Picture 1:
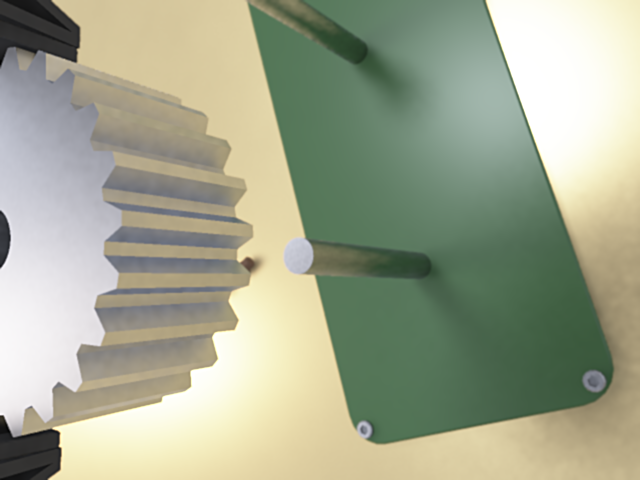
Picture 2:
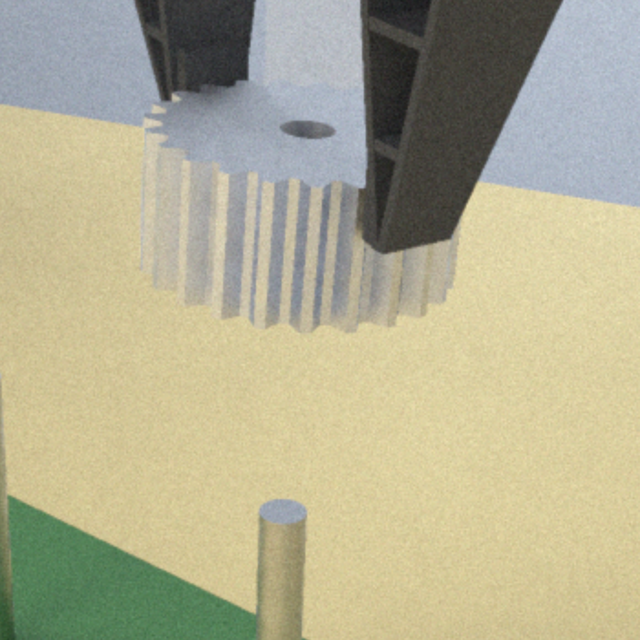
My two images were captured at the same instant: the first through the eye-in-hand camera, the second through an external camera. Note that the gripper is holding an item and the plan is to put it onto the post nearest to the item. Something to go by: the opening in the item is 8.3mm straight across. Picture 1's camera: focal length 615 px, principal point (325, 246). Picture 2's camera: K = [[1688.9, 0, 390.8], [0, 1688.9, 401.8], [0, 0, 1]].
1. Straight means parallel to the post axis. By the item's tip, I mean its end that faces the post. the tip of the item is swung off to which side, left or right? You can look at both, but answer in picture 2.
left

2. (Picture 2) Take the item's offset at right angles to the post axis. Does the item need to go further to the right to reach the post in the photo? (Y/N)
N

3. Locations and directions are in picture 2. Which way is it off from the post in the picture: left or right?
Right
